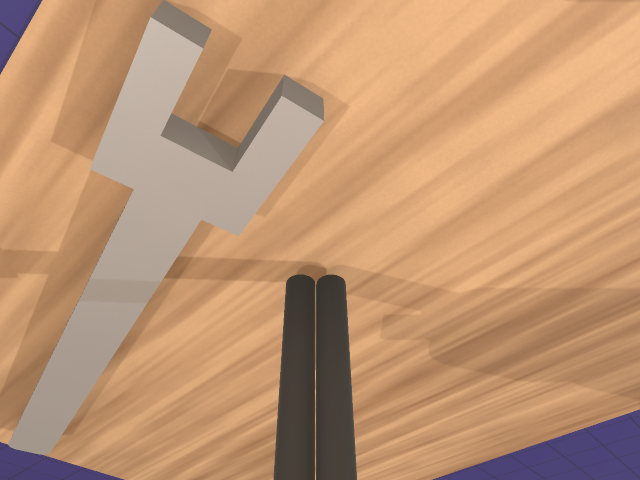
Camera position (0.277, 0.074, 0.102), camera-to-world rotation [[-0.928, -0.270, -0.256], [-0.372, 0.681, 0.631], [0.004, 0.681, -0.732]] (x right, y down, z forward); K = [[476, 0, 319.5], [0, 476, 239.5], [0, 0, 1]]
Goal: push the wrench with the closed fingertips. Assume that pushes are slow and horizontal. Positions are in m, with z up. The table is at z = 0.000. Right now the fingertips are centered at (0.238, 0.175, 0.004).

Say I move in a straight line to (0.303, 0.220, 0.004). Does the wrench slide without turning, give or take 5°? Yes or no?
Yes

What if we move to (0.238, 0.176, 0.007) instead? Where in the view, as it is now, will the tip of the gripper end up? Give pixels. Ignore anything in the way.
(314, 292)

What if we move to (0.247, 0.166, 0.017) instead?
(296, 291)

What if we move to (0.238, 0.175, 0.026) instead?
(315, 343)
